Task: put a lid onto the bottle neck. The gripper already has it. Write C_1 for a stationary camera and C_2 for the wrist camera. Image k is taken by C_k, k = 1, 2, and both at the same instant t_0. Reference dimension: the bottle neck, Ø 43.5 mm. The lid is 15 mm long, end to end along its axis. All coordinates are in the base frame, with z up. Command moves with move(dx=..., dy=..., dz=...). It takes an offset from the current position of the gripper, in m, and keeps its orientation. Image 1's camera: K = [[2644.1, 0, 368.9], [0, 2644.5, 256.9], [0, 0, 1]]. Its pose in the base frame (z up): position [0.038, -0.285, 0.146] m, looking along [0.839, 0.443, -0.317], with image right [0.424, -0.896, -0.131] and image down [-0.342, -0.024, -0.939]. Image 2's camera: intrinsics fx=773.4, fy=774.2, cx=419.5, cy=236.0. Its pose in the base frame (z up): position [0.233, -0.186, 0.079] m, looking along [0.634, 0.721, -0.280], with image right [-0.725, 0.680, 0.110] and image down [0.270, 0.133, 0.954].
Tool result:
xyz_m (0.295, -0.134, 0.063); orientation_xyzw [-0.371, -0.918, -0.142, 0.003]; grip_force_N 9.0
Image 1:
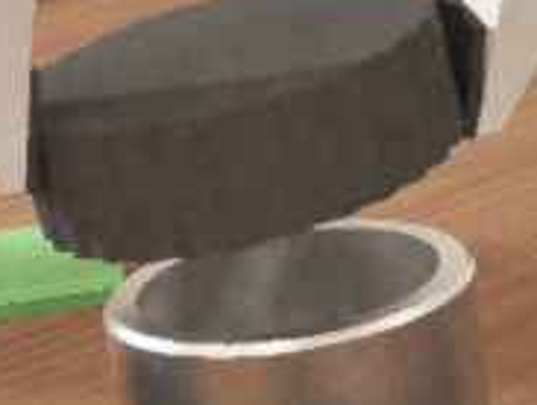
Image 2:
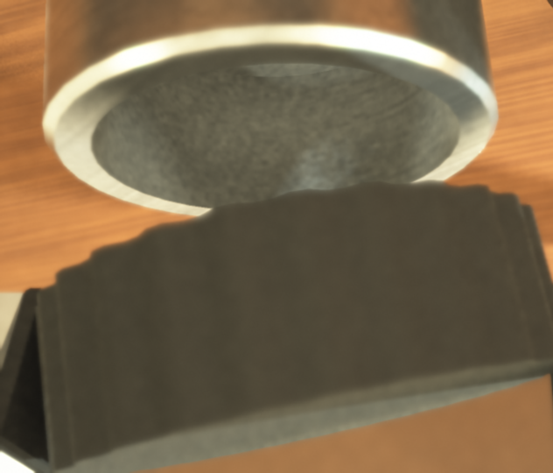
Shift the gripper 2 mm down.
move(dx=0.000, dy=0.000, dz=-0.002)
